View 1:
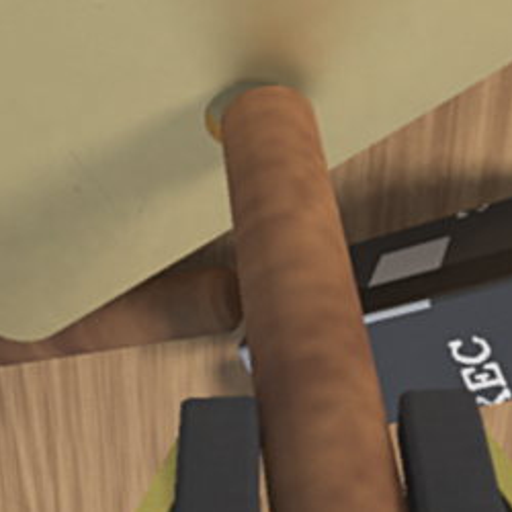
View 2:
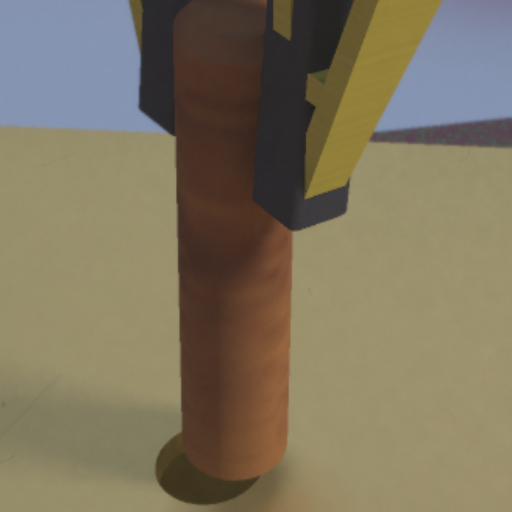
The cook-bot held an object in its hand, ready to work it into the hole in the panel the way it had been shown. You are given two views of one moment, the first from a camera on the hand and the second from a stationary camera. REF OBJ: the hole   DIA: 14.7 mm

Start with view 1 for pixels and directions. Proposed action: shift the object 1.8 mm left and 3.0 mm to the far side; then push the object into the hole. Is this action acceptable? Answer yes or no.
No. Tilt the object's back end 6.7° left and 3.7° to the far side, pivoting on its leading end. Then make that move, and guide it straight in.
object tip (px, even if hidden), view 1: (266, 114)
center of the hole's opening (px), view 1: (253, 119)
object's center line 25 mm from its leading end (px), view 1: (289, 242)
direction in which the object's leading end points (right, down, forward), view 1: [-0.14, -0.68, 0.72]
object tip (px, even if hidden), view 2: (234, 449)
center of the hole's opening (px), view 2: (209, 462)
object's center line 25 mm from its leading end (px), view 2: (234, 313)
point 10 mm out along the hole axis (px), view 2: (200, 407)
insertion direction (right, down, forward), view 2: [0.11, 0.82, 0.56]
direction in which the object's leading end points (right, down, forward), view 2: [-0.01, 0.79, 0.61]
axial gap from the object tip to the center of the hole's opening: 1.9 mm
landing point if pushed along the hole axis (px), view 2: (236, 459)
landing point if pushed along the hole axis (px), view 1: (266, 105)

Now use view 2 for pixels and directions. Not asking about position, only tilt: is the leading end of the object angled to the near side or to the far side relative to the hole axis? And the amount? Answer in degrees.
4.4° to the far side

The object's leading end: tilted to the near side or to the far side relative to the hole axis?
far side

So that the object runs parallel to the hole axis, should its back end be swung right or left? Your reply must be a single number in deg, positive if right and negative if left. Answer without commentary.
-6.3

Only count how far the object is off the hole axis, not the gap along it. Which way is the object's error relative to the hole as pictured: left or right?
Right

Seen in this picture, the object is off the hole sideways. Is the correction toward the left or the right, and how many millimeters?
Toward the left, 3.5 mm
